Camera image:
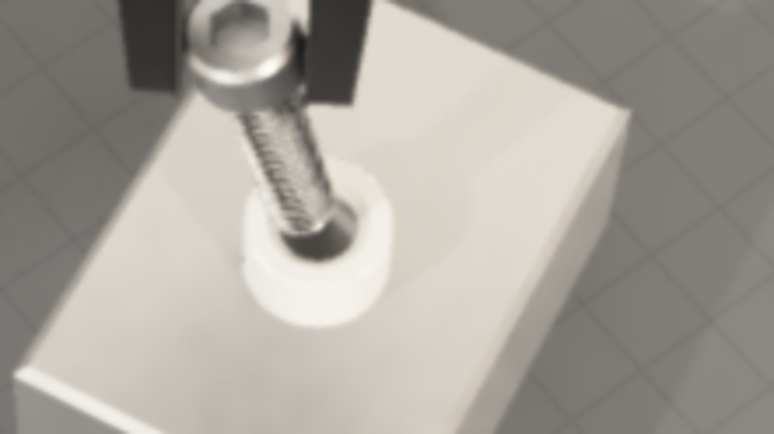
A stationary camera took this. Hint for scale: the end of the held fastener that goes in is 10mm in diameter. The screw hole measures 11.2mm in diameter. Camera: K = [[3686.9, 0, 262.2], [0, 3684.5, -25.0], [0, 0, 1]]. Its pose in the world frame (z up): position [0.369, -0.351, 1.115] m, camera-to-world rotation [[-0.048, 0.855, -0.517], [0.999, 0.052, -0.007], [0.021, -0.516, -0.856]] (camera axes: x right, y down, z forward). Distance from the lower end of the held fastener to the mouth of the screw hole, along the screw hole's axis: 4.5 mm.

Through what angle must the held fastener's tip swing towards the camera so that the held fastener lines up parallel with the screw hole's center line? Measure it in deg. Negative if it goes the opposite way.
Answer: 0
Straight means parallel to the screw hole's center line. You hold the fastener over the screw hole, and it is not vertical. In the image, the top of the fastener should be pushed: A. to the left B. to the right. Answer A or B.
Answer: B
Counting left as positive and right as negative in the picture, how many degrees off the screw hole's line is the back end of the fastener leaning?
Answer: 11°
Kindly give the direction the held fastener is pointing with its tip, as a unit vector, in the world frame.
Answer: [0.01, 0.19, -0.98]
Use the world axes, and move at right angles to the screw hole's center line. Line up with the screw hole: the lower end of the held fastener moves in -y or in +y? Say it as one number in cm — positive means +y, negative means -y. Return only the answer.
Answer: 0.25
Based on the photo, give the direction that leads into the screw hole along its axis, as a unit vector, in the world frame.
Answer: [0.00, 0.00, -1.00]
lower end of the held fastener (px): x=301, y=204
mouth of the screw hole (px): x=318, y=220
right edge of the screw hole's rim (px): x=358, y=223
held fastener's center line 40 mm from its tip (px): x=250, y=59
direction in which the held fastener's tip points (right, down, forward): [0.17, 0.52, 0.84]
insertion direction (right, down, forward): [-0.02, 0.52, 0.86]
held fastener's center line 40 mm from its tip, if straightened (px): x=310, y=61
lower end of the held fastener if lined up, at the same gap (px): x=319, y=205
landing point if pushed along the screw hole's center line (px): x=300, y=219
